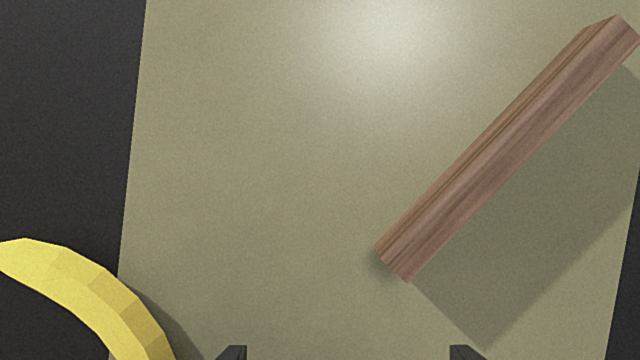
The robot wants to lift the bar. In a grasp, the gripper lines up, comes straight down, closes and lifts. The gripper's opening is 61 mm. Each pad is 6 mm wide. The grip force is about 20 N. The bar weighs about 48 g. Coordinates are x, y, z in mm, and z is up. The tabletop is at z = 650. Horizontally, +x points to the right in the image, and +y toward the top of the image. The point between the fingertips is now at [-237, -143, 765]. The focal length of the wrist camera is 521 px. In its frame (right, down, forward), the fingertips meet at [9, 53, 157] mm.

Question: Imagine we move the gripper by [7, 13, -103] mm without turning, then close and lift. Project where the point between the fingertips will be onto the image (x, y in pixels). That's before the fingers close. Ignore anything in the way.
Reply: [350, 243]

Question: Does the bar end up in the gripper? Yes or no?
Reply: No
